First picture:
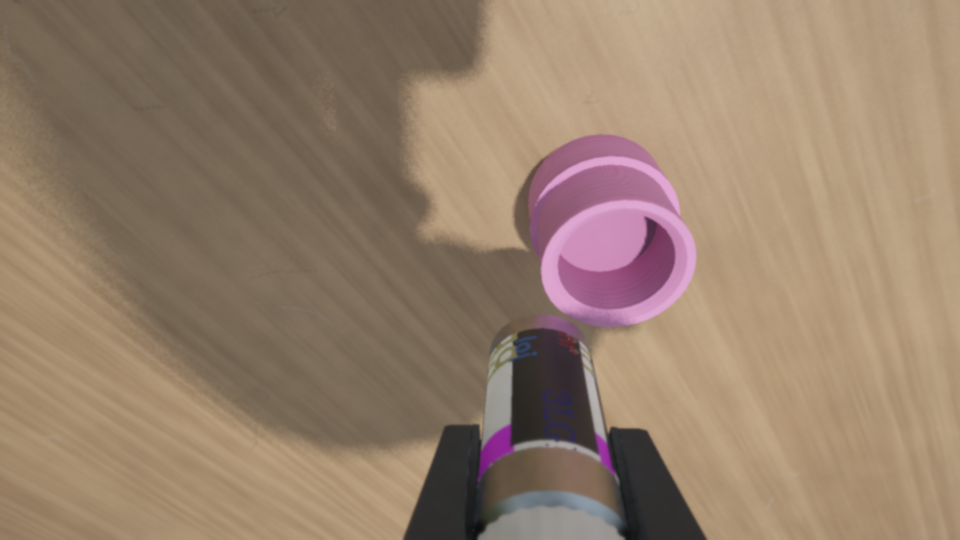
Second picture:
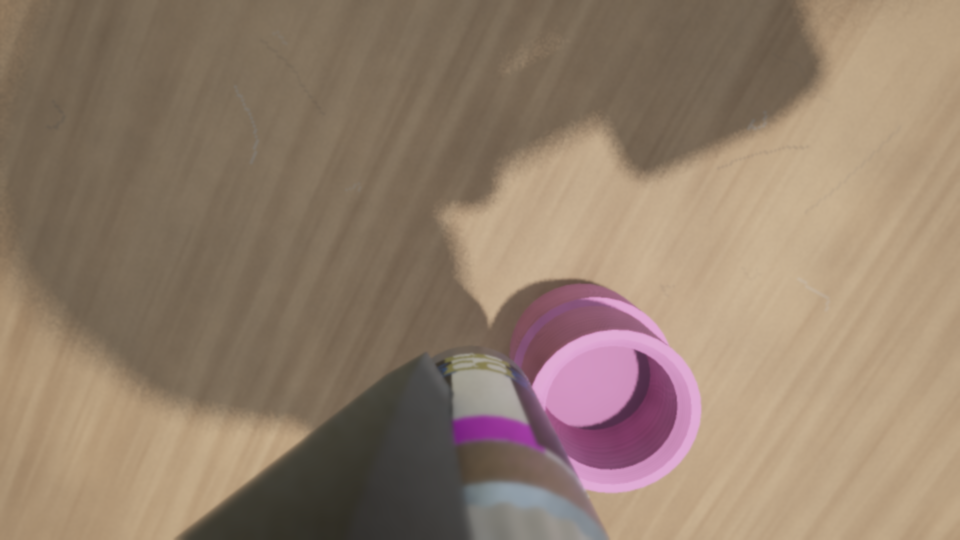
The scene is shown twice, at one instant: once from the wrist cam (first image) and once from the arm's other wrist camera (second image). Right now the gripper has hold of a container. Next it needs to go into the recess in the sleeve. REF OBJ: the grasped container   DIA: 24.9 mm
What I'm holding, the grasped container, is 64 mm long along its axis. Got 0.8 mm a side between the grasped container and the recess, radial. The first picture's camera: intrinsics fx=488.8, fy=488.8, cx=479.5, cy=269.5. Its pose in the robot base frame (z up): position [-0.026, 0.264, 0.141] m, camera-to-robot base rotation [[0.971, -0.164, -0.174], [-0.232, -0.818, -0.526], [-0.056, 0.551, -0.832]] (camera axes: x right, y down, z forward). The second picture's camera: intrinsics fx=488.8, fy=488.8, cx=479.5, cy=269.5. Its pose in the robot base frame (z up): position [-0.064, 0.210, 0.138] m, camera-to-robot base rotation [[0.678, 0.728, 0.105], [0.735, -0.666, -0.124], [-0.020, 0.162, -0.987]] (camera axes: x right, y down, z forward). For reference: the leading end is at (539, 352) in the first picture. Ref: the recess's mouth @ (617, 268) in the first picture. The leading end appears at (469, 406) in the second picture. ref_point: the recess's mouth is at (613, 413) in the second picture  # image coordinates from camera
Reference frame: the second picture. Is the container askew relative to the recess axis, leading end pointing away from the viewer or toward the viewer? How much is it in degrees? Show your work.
Leading end at (469, 406)
30 mm back along its center line: (478, 491)
If it were straight, that would be at (459, 505)
The difference has a component of 9.6 px toward the viewer
At about 6.98 px/mm, that's 9.6 / 6.98 = 1.4 mm
Its tail end leans asin(1.4 / 30) = 3° that way, so its leading end points away from the viewer
Answer: Away, 3°
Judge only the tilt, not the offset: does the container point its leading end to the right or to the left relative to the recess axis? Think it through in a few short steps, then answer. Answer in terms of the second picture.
Leading end at (469, 406)
30 mm back along its center line: (478, 491)
If it were straight, that would be at (459, 505)
The difference has a component of 22.1 px to the right
At about 7.52 px/mm, that's 22.1 / 7.52 = 2.9 mm
Its tail end leans asin(2.9 / 30) = 6° that way, so its leading end points to the left
Answer: Left
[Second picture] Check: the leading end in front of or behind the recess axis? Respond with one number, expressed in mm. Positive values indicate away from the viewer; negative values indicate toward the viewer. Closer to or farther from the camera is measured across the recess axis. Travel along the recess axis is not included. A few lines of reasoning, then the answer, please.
The second picture: leading end at (469, 406), recess at (613, 413)
The first picture: leading end at (539, 352), recess at (617, 268)
Let g be the gap along the axis, d the offset away from the second picture's camera, and s the offset to the right in the second picture
s ≈ -27.0 mm
In the second picture it looks -12.8 mm out along the axis: 0.48 g + 0.84 d + 0.24 s = -12.8
In the first picture it looks -24.1 mm across the axis (right is positive): 0.78 d + 0.62 s = -24.1
Solving: g = 3.3 mm, d = -9.4 mm
Answer: -9.4
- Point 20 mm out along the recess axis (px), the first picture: (635, 325)
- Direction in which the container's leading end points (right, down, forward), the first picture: [0.07, -0.46, 0.89]
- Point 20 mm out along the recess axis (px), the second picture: (645, 470)
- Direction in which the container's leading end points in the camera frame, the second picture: [-0.06, -0.09, 0.99]
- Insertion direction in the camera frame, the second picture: [0.02, -0.16, 0.99]
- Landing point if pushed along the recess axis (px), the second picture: (469, 400)
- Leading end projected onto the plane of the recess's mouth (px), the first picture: (538, 344)
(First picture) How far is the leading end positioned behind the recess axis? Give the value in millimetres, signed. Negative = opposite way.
19.1
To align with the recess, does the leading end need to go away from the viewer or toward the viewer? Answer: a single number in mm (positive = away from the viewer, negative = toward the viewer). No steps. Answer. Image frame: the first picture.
-19.1
